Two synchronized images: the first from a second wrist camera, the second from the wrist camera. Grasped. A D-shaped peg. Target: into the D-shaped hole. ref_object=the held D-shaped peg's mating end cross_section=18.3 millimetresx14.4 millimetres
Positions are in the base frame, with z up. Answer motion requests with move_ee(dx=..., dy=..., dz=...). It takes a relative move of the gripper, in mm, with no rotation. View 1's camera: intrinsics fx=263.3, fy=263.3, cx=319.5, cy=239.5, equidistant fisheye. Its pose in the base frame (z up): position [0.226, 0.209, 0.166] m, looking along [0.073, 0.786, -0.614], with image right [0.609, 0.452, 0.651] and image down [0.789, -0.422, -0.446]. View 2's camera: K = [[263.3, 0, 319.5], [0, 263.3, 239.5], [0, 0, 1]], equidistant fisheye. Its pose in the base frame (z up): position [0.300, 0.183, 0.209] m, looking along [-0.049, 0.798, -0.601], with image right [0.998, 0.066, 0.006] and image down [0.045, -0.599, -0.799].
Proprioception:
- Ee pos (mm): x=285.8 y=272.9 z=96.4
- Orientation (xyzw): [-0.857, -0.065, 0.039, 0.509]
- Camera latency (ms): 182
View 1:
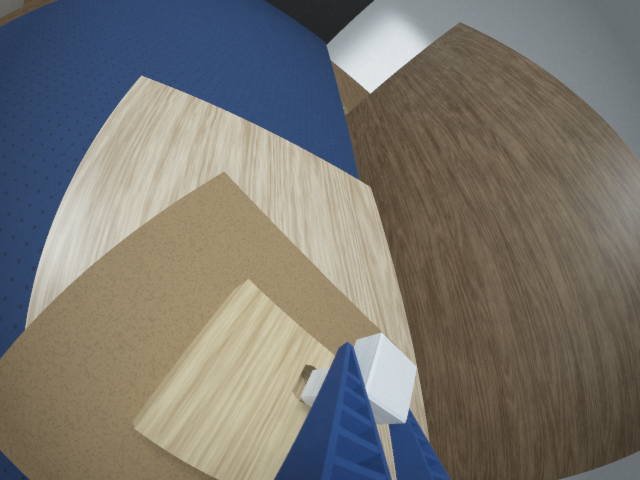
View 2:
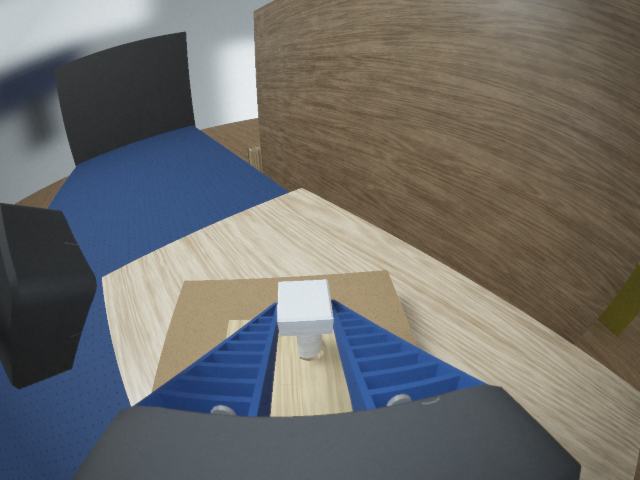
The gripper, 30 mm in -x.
move_ee(dx=-30.0, dy=0.0, dz=0.0)

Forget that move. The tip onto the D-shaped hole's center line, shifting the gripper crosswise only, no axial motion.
move_ee(dx=0.8, dy=4.0, dz=0.0)
